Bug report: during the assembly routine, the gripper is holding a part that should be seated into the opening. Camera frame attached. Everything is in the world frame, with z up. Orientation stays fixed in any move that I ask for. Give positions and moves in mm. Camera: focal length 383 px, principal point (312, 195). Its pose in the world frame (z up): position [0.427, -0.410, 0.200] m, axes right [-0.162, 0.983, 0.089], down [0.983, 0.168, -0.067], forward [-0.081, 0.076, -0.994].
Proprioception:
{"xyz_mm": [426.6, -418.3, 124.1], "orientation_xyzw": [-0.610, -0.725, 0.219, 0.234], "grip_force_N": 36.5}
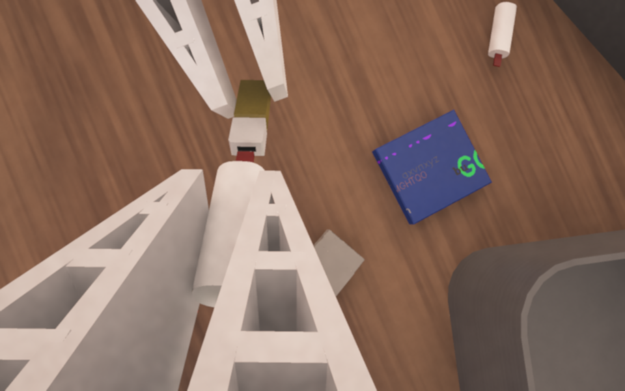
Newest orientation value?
[-0.610, -0.725, 0.219, 0.234]
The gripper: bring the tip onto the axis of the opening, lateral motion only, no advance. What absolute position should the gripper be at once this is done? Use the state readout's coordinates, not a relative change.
[426.6, -418.3, 124.1]
